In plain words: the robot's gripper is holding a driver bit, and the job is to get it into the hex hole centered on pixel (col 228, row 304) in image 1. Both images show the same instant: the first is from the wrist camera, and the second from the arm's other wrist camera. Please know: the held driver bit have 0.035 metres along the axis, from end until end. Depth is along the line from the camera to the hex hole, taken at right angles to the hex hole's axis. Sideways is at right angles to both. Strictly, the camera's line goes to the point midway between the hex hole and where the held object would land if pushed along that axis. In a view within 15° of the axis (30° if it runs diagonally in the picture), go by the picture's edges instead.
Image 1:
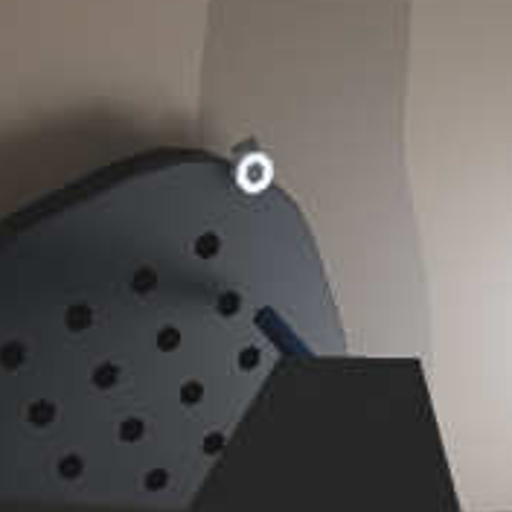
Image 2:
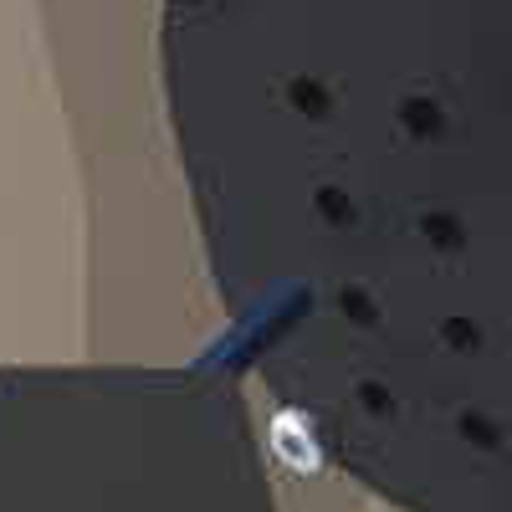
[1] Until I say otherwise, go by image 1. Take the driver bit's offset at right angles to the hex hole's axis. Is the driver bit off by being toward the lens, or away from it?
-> Away from the lens, 3.1 mm.
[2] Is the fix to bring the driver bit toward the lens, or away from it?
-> Toward the lens, 3.1 mm.
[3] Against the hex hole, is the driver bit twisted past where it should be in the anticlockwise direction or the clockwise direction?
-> clockwise
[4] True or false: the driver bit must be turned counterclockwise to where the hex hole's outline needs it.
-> True
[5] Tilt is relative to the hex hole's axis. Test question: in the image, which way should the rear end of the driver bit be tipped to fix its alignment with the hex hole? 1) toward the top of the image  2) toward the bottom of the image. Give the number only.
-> 1
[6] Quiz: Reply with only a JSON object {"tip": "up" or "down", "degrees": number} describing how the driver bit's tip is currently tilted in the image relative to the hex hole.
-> {"tip": "up", "degrees": 10}
